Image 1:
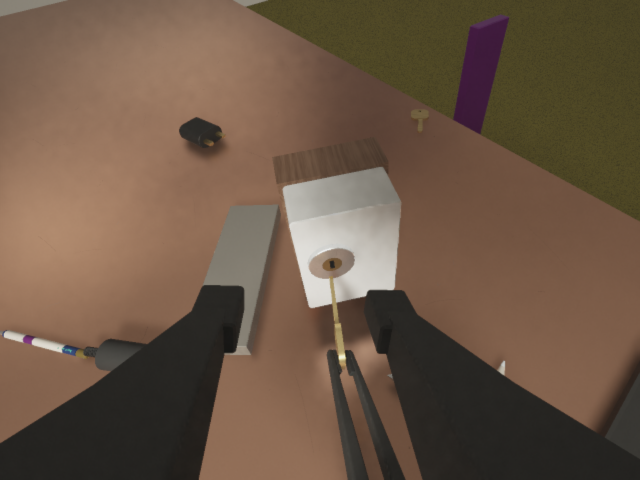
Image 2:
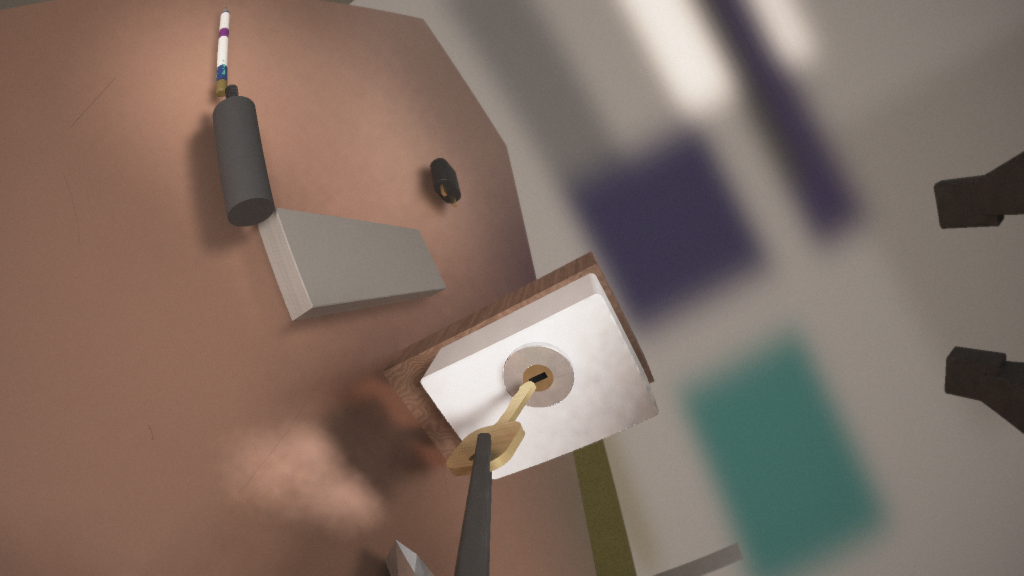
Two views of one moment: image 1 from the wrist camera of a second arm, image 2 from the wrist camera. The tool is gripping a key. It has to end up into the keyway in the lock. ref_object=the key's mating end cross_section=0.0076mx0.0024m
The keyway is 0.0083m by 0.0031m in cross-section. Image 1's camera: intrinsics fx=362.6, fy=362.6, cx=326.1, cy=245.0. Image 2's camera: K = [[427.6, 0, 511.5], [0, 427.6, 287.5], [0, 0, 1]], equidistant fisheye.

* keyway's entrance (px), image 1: (332, 264)
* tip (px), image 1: (330, 276)
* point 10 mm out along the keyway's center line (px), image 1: (335, 276)
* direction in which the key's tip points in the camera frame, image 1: [-0.11, -0.88, 0.47]
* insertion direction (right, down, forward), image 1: [-0.19, -0.72, 0.66]
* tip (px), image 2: (529, 384)
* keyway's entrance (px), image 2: (538, 378)
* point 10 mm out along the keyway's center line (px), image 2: (536, 389)
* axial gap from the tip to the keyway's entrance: 8.3 mm
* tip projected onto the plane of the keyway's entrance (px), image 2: (531, 374)
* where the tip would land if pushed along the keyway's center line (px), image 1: (328, 267)
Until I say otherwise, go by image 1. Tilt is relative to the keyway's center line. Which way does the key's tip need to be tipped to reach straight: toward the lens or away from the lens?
Away from the lens, by 13°.
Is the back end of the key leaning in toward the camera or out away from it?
away
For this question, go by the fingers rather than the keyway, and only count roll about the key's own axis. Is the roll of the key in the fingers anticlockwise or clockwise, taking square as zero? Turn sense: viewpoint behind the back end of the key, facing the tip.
anticlockwise
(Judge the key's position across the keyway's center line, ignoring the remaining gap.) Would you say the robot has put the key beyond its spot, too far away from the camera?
Yes
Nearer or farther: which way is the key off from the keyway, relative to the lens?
Farther
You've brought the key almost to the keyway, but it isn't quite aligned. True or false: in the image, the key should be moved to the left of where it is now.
False
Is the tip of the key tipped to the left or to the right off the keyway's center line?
right
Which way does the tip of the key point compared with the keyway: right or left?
Right
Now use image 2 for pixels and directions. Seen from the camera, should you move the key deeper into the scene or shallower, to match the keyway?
Deeper
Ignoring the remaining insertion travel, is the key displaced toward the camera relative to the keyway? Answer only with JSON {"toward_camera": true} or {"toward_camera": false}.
{"toward_camera": true}
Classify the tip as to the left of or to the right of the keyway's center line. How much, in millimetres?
left, 3.3 mm
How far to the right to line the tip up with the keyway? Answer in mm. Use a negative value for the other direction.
3.3
